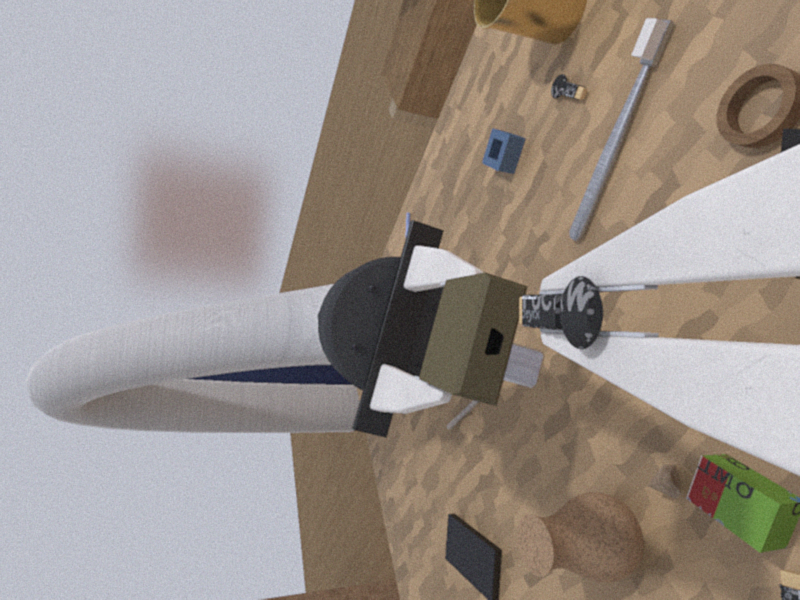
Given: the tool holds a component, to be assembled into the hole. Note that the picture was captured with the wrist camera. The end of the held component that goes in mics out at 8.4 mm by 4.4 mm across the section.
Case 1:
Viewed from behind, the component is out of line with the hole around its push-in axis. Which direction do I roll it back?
Clockwise

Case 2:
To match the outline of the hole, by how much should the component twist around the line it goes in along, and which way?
Clockwise, 16°.

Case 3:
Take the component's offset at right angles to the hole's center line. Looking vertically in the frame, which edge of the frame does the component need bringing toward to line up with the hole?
The bottom edge

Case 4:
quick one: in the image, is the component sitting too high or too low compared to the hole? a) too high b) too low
a

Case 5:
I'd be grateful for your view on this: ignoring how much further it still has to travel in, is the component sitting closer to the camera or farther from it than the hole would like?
farther

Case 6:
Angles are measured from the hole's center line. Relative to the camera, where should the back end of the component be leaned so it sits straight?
Away from the camera

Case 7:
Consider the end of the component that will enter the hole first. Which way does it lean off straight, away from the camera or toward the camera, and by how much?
Away from the camera, 3°
